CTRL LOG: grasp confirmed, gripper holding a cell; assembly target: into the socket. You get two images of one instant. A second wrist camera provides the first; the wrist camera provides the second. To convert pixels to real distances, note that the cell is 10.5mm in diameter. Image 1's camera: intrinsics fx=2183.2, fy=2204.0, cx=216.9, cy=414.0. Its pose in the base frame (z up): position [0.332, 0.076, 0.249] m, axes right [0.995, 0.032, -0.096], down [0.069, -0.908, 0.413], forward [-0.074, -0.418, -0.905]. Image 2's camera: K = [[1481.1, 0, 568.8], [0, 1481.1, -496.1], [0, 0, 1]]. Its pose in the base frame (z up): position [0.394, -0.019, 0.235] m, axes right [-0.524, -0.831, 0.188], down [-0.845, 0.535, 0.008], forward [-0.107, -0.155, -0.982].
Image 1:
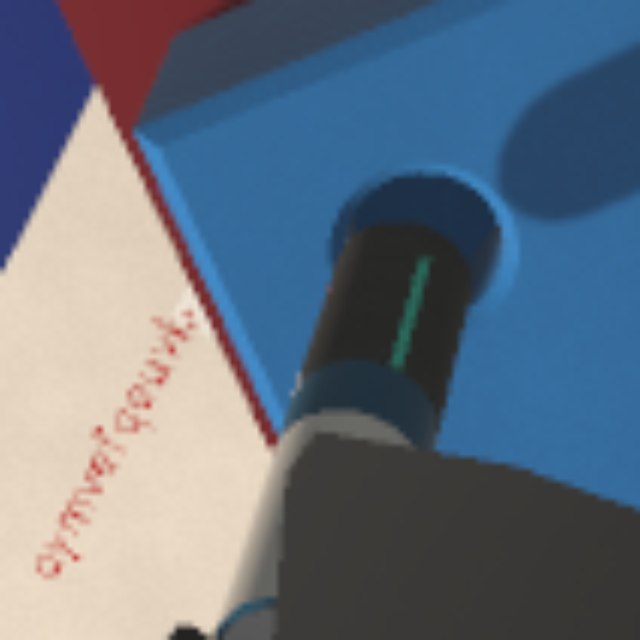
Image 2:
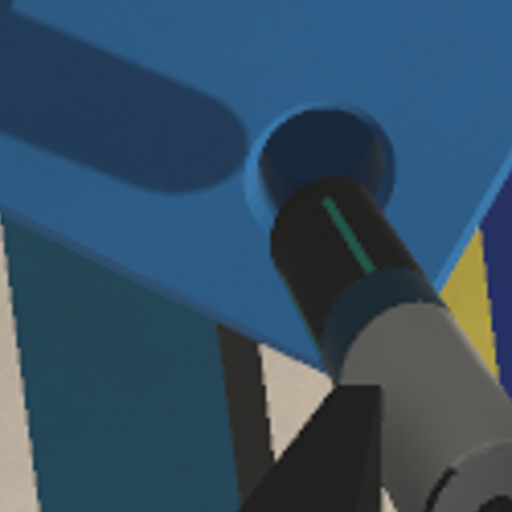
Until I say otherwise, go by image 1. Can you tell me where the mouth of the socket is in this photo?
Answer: (423, 253)

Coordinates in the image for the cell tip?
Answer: (404, 278)

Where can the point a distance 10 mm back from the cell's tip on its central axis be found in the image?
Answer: (383, 352)

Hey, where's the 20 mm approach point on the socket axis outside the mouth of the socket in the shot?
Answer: (420, 352)

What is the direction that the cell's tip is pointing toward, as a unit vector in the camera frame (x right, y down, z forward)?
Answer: [0.22, -0.58, 0.79]

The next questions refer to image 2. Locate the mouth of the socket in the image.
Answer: (320, 175)

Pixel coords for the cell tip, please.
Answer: (323, 230)

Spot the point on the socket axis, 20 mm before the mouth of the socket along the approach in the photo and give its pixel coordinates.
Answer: (326, 280)

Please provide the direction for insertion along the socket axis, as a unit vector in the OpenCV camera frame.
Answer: [-0.19, -0.01, 0.98]

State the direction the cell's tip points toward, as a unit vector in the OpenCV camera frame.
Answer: [-0.41, 0.00, 0.91]

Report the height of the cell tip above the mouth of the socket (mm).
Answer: 8 mm

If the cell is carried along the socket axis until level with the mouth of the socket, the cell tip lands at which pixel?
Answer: (321, 191)

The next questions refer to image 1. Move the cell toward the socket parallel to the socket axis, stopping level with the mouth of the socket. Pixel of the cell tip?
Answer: (406, 242)

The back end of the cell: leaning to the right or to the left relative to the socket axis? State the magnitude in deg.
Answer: left, 7°

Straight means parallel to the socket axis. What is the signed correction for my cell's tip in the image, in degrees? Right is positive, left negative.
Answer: -7°

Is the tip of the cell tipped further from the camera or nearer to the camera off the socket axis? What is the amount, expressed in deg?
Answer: nearer, 12°

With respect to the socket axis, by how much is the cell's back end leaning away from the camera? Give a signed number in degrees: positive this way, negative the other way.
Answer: 12

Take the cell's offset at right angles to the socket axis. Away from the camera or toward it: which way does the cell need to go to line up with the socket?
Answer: away

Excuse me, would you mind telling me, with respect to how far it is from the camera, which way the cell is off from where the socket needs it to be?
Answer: Too near the camera

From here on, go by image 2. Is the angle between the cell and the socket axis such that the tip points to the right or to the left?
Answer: left
